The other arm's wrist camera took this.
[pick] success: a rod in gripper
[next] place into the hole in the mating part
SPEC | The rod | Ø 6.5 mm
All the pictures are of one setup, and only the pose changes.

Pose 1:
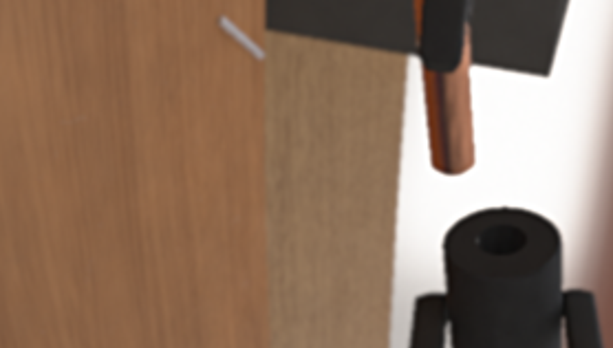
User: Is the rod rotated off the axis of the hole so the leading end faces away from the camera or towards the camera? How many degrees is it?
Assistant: 0.0°
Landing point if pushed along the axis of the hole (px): [457, 223]
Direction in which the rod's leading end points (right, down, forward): [0.05, 0.90, 0.44]

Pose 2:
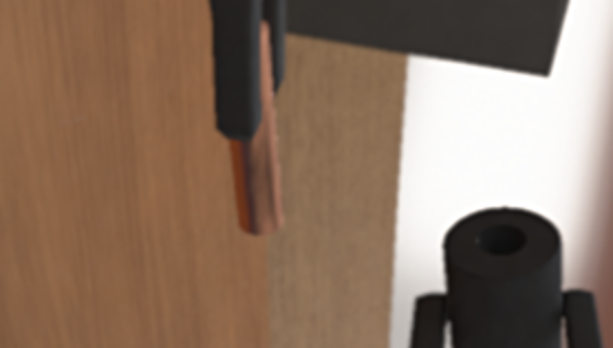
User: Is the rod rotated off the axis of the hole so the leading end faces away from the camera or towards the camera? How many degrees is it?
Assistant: Towards, 0.6°
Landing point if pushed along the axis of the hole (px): [263, 238]
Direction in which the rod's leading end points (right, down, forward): [-0.04, 0.91, 0.42]

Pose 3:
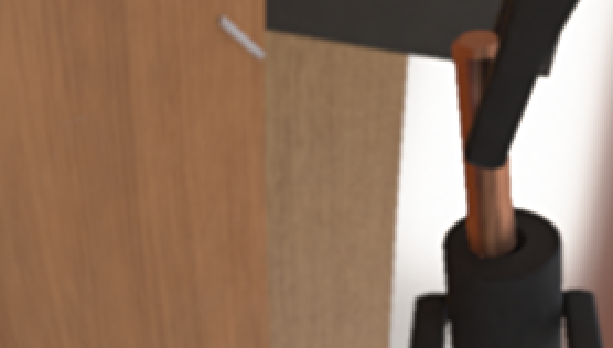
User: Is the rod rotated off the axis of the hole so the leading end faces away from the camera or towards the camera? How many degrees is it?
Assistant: Away, 0.5°
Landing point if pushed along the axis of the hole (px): [492, 247]
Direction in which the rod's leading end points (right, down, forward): [0.05, 0.89, 0.45]

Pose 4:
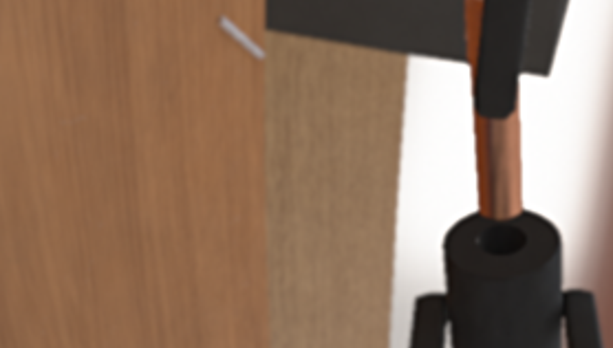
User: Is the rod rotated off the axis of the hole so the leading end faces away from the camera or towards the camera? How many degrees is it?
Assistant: 0.0°
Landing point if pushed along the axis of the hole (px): [501, 239]
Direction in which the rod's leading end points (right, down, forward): [0.04, 0.90, 0.44]

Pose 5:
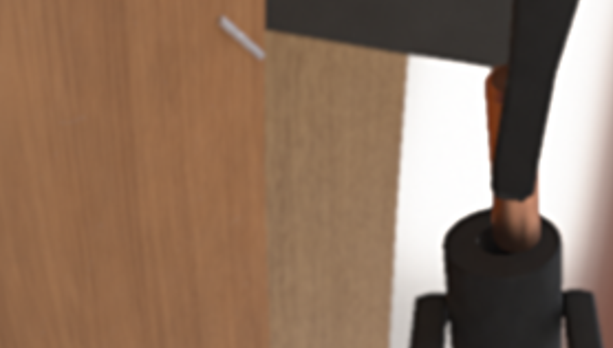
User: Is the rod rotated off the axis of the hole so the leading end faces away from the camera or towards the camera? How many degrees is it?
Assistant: Away, 17.8°
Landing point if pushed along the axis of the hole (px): [516, 241]
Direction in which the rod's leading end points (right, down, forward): [0.04, 0.72, 0.69]

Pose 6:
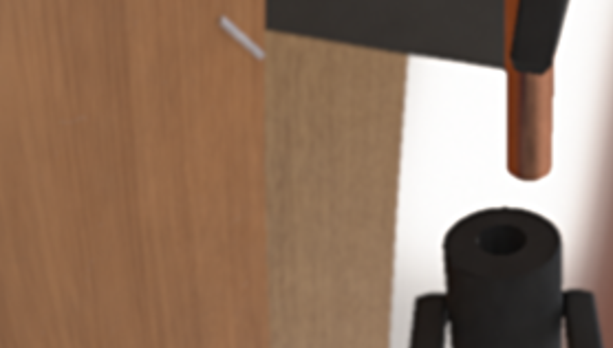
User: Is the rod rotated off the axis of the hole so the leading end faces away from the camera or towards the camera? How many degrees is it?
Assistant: Towards, 1.2°
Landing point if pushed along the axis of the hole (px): [530, 230]
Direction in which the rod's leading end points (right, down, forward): [0.01, 0.91, 0.42]

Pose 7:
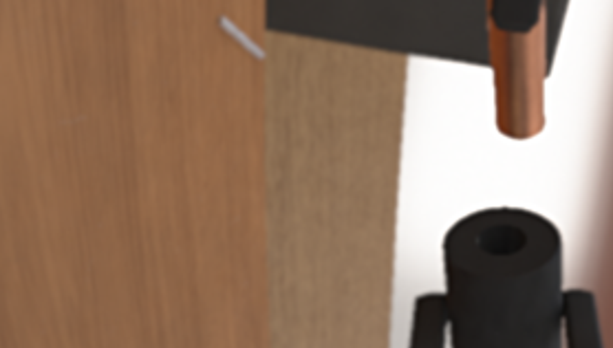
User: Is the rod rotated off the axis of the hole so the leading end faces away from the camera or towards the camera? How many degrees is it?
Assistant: Away, 6.1°
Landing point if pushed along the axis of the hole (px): [524, 254]
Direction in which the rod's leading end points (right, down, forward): [0.05, 0.84, 0.53]

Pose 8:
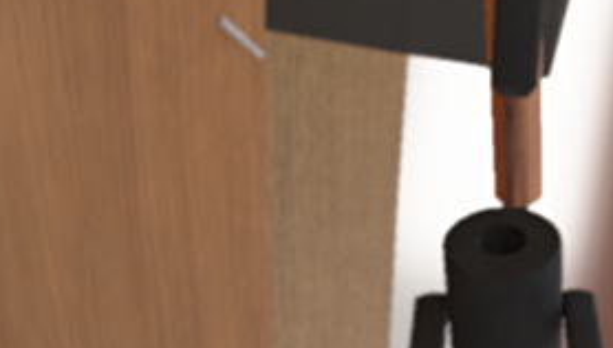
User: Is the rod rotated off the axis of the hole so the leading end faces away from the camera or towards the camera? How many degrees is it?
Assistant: Towards, 2.1°
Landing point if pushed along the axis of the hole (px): [520, 263]
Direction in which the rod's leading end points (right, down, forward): [0.04, 0.91, 0.41]
